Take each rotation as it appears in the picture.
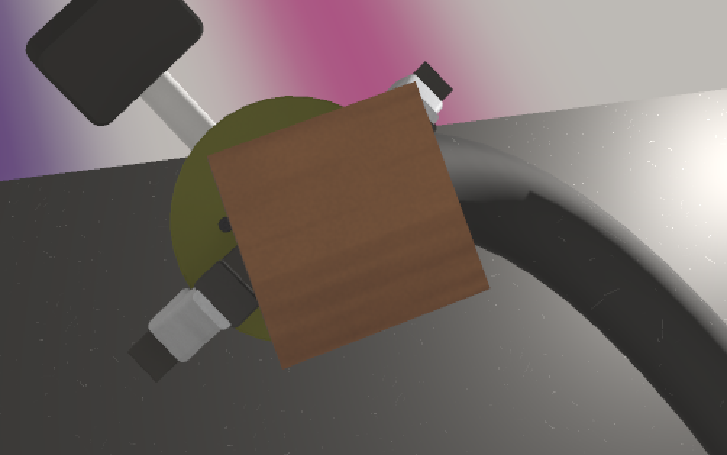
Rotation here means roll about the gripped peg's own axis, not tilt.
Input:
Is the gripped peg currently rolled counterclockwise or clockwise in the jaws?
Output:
Clockwise
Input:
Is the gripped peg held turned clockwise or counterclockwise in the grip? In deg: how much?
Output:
Clockwise, 24°
